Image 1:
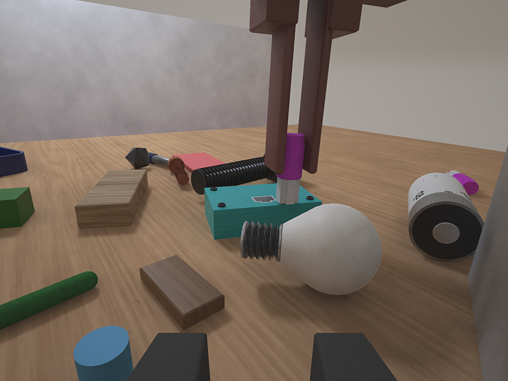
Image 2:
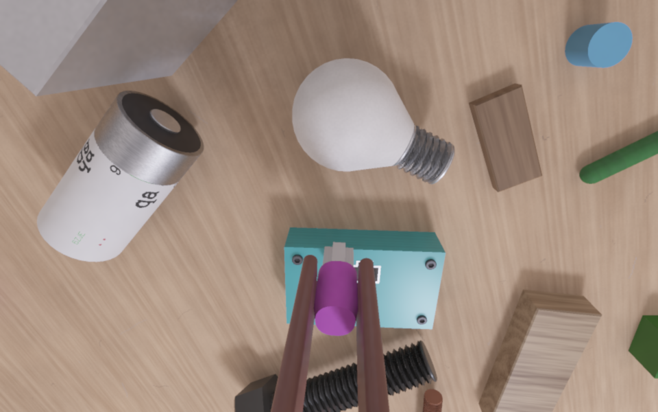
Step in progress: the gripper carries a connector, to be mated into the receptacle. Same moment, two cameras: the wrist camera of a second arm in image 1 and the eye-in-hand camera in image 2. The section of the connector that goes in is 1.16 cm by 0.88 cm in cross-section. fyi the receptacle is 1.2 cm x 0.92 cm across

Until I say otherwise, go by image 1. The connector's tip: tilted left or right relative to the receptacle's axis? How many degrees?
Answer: Left, 1°
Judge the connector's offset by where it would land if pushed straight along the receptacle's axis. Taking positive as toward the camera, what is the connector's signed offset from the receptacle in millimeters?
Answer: +5.6 mm
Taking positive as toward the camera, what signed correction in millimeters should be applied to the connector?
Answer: -5.6 mm
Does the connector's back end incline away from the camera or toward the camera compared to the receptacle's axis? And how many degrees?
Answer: Away, 1°
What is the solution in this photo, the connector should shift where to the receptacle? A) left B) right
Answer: A
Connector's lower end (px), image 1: [286, 201]
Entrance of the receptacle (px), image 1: [263, 198]
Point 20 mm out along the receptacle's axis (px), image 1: [264, 167]
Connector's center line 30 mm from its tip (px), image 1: [291, 151]
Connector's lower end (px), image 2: [338, 253]
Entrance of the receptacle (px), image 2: [363, 274]
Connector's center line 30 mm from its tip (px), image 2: [336, 301]
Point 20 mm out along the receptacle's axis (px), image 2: [367, 304]
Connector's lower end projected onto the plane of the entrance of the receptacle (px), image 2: [338, 252]
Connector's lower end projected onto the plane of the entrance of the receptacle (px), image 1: [286, 203]
